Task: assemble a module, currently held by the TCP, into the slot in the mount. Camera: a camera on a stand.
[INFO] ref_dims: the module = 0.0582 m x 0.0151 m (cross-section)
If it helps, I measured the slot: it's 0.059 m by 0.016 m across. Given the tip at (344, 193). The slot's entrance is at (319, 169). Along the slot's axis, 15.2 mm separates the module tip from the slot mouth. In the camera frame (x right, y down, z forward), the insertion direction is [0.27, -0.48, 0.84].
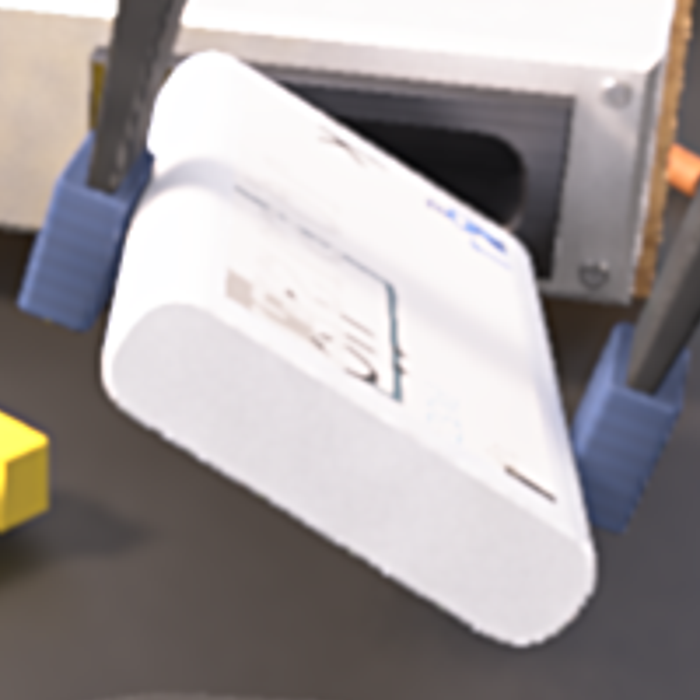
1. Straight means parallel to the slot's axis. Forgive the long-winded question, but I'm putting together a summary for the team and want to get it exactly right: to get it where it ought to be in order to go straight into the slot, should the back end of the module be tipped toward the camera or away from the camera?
Away
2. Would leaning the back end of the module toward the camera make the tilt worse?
Yes
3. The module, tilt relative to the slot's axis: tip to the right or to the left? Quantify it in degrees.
7° left
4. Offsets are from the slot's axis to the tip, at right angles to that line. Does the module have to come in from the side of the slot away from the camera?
No
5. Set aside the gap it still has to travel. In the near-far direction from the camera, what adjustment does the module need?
Move it farther from the camera.
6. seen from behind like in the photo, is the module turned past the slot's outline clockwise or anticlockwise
clockwise
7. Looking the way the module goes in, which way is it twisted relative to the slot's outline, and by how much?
Clockwise, 30°
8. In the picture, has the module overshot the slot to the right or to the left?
It has overshot to the right.
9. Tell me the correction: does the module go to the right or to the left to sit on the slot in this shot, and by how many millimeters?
To the left, 4.7 millimeters
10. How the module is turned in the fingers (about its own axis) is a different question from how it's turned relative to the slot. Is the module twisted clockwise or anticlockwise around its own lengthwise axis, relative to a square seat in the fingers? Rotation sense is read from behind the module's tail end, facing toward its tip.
clockwise
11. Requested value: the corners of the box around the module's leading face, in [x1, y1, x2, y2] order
[161, 57, 525, 324]
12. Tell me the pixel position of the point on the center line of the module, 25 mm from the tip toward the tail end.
(345, 251)
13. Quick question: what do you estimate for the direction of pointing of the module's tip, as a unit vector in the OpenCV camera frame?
[0.10, -0.40, 0.91]
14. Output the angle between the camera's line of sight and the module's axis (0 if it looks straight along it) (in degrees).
18
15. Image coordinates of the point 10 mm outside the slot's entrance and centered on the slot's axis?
(306, 196)
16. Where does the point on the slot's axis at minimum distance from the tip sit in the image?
(299, 210)
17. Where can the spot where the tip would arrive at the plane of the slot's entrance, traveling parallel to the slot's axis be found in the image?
(362, 152)
